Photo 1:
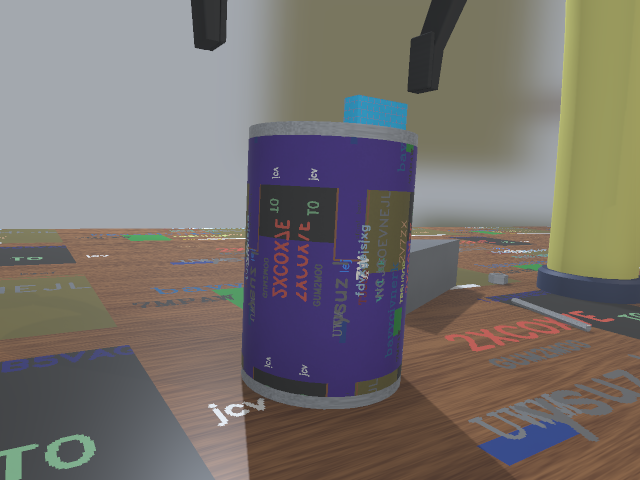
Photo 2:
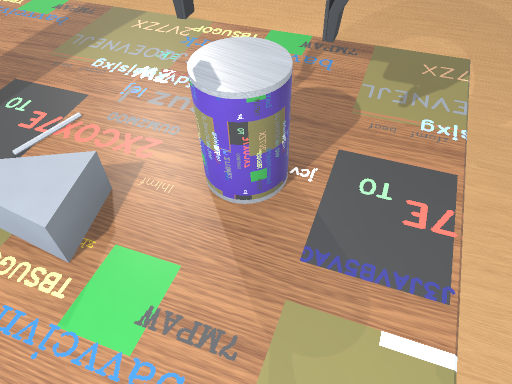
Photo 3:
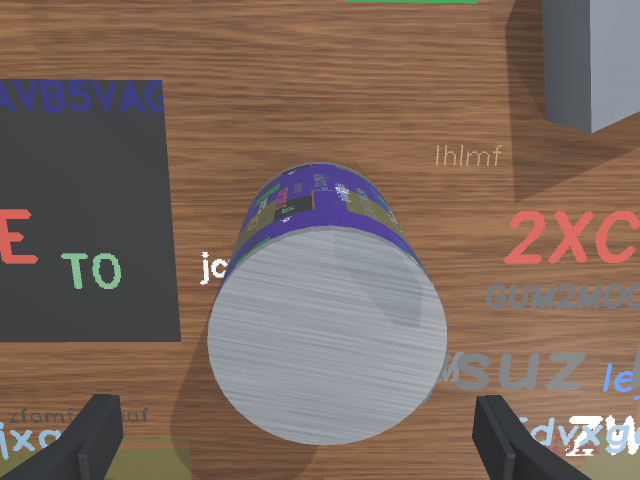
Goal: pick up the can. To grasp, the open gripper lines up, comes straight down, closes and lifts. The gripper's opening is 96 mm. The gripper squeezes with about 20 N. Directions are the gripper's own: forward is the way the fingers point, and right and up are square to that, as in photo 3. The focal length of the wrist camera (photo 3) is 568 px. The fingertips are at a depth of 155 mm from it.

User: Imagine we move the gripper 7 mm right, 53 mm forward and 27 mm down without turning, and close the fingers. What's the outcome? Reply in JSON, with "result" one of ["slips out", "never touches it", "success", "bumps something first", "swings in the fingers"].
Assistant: {"result": "slips out"}

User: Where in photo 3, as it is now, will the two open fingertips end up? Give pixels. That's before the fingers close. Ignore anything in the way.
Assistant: (189, 391) and (444, 392)

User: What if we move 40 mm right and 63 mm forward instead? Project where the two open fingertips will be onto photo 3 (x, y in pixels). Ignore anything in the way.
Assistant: (280, 315) and (530, 317)

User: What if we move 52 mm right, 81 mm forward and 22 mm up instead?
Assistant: (311, 244) and (550, 247)

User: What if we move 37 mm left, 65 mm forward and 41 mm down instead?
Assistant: (88, 403) and (328, 404)

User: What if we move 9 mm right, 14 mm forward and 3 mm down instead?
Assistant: (166, 395) and (488, 396)

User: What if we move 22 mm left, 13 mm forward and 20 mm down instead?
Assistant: (68, 444) and (384, 444)

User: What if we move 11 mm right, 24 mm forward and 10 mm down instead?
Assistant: (182, 398) and (482, 398)
